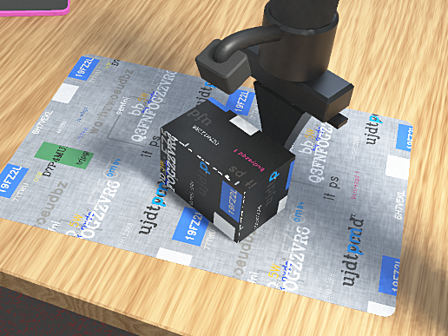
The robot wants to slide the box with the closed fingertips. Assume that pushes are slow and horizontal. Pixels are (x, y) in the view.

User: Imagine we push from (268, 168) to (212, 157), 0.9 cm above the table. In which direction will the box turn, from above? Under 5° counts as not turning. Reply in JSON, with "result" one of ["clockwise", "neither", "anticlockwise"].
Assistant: {"result": "anticlockwise"}
